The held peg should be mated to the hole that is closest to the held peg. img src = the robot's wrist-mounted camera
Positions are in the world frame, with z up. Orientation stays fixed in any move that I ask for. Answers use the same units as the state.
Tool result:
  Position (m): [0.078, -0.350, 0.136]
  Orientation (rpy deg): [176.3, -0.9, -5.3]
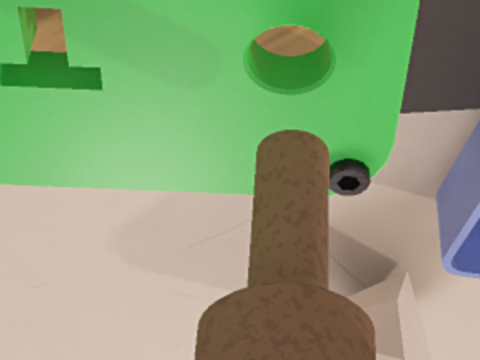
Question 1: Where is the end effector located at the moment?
[0.078, -0.350, 0.136]
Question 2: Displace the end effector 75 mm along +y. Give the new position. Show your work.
Now at [0.078, -0.350, 0.136]
Move by [0.000, 0.075, 0.000]
x: 0.078 + 0.000 = 0.078
y: -0.350 + 0.075 = -0.275
z: 0.136 + 0.000 = 0.136
So: [0.078, -0.275, 0.136]
